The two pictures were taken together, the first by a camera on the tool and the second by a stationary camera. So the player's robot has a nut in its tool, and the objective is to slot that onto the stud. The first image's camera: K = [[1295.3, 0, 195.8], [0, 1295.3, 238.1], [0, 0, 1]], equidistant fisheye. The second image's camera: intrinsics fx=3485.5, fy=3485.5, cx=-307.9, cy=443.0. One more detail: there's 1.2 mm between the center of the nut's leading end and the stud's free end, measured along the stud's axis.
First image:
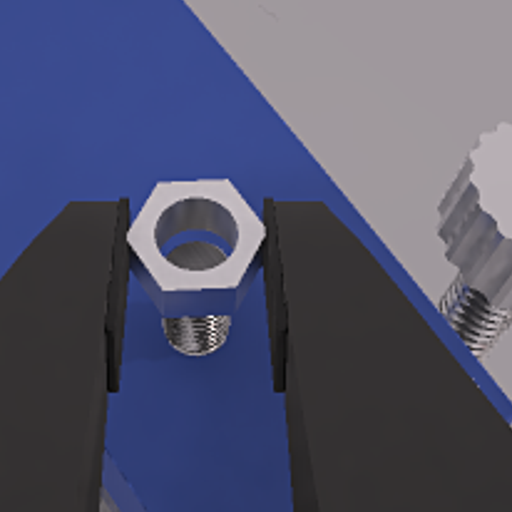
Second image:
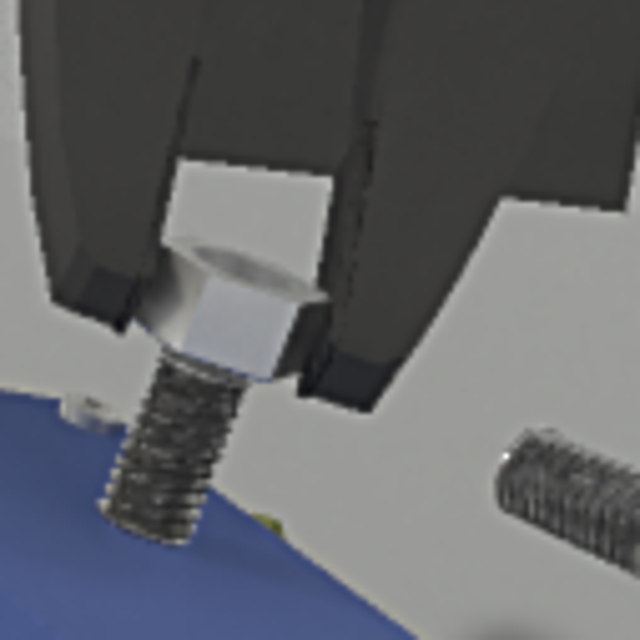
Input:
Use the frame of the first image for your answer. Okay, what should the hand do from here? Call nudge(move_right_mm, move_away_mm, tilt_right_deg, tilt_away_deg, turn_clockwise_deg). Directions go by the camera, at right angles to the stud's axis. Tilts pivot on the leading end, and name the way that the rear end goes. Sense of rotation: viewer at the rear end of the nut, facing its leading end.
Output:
nudge(0.0, -0.1, 0, 0, 0)
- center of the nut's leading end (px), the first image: x=196, y=264
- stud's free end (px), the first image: x=196, y=270
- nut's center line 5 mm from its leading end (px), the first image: x=196, y=242
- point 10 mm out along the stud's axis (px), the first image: x=196, y=225
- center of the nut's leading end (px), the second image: x=213, y=348
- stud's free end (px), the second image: x=207, y=361
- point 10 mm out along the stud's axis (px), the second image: x=253, y=245
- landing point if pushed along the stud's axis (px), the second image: x=207, y=362
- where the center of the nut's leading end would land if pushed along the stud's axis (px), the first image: x=196, y=269
